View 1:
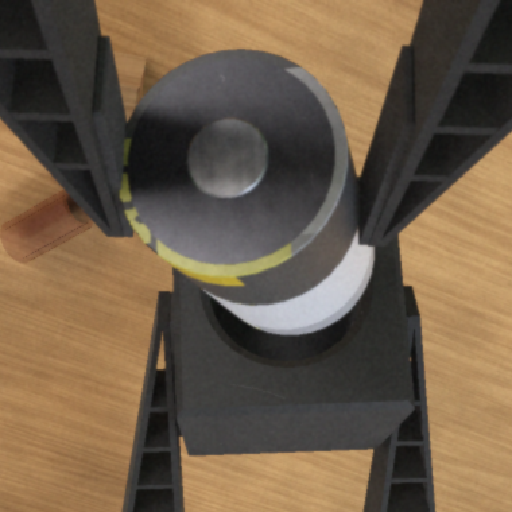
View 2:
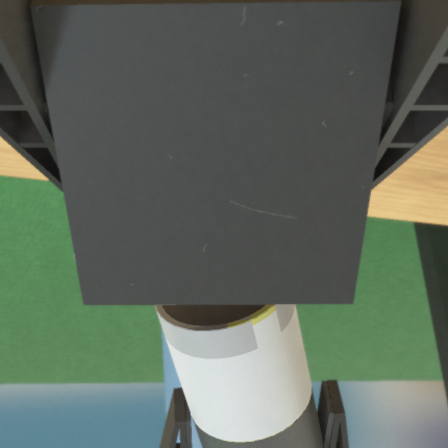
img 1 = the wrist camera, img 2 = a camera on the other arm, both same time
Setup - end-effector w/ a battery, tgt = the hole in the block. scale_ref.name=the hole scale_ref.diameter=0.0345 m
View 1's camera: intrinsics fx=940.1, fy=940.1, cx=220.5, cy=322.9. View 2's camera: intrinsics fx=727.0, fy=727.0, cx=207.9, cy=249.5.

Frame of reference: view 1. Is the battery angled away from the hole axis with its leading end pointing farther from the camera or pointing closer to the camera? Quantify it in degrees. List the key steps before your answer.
Leading end at [291, 254]
50 mm back along its center line: [243, 182]
If it were straight, that would be at [311, 138]
The difference has a component of 49.6 px closer to the camera
At about 6.07 px/mm, that's 49.6 / 6.07 = 8.2 mm
Its back end leans asin(8.2 / 50) = 9° that way, so its leading end points farther from the camera
So: 9° farther
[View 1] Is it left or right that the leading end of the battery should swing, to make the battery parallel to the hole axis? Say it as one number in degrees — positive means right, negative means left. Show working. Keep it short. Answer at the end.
Leading end at [291, 254]
50 mm back along its center line: [243, 182]
If it were straight, that would be at [311, 138]
The difference has a component of 58.8 px left
At about 6.65 px/mm, that's 58.8 / 6.65 = 8.8 mm
Its back end leans asin(8.8 / 50) = 10° that way, so its leading end points right
So: -10
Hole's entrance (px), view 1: [286, 283]
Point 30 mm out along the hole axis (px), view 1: [294, 233]
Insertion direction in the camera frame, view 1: [0.01, 0.28, 0.96]
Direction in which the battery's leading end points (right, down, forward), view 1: [0.22, 0.14, 0.97]
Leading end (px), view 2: [220, 284]
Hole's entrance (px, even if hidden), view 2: [220, 218]
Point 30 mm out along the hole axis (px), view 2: [220, 313]
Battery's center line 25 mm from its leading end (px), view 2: [241, 361]
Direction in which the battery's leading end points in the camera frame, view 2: [-0.22, -0.82, -0.53]
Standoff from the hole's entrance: 19.8 mm
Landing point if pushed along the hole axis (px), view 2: [220, 219]
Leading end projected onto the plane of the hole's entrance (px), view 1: [286, 285]
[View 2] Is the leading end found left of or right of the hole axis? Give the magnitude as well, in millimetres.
0.0 mm
